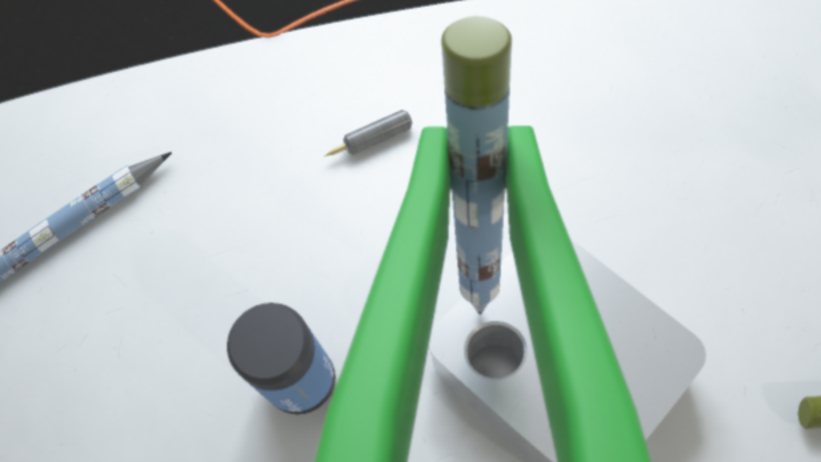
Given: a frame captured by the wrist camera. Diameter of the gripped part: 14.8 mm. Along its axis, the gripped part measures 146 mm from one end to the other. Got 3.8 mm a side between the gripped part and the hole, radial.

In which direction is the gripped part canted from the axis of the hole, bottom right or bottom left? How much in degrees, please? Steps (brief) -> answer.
Bottom at [480, 313]
50 mm back along its center line: [479, 255]
If it were straight, that would be at [479, 255]
The difference has a component of 0.1 px left
At about 3.07 px/mm, that's 0.1 / 3.07 = 0.0 mm
Its upper end leans asin(0.0 / 50) = 0° that way
=> 0°
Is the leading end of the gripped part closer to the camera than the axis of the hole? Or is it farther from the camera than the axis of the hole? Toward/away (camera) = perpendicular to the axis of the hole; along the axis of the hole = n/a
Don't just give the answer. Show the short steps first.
Bottom at [480, 313], hole at [495, 350]
Gap along the axis ≈ 1.2 mm
Pushed straight in, it lands at [480, 314]
Its miss has a component of 35.6 px farther from the camera
Scale that way ≈ 2.36 px/mm
Offset = 35.6 / 2.36 = 15.1 mm
=> Farther
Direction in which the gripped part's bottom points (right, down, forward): [0.00, 0.59, 0.81]
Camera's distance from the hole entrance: 24.9 cm
